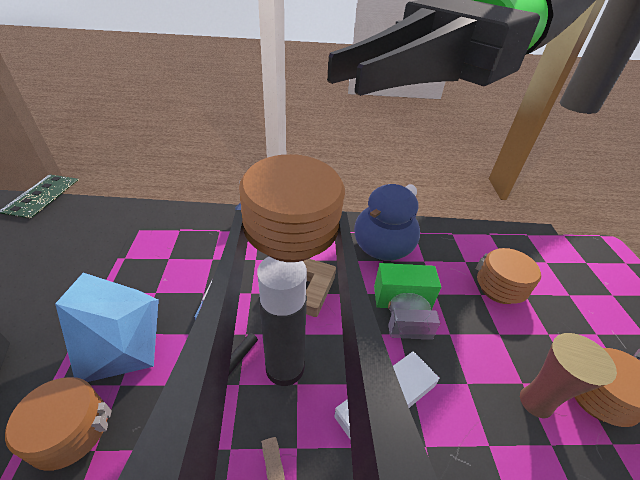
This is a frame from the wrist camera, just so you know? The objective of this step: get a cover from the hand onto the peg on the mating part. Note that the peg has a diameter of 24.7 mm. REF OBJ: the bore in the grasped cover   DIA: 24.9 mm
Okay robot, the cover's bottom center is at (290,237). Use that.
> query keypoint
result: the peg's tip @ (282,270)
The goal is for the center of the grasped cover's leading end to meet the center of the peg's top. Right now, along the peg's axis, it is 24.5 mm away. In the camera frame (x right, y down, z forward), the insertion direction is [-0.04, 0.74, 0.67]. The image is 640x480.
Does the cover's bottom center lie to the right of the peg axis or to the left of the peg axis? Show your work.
Bottom at (290,237), peg at (282,270)
Gap along the axis ≈ 24.5 mm
Pushed straight on, it lands at (290,273)
Its miss has a component of 8.7 px right
Scale that way ≈ 2.01 px/mm
Offset = 8.7 / 2.01 = 4.3 mm
Answer: Right
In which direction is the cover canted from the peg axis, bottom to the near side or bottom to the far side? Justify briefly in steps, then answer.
If it were straight, the cover would be seen about 48° from end-on
It's seen about 44° from end-on
Its tail end leans 48 - 44 = 4° to the near side, so its bottom points to the far side
Answer: Far side
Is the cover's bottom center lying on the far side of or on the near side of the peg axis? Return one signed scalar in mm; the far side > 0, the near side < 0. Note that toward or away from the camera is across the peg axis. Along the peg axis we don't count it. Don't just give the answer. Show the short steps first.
Bottom at (290,237), peg at (282,270)
Gap along the axis ≈ 24.5 mm
Pushed straight on, it lands at (290,273)
Its miss has a component of 3.4 px to the near side
Scale that way ≈ 1.48 px/mm
Offset = 3.4 / 1.48 = 2.3 mm
Answer: -2.3
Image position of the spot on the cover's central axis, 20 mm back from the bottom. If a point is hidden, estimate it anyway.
(292,203)
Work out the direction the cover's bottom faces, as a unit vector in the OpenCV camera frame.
[-0.07, 0.69, 0.72]
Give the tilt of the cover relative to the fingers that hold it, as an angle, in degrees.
86
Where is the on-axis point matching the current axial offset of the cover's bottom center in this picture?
(280,234)
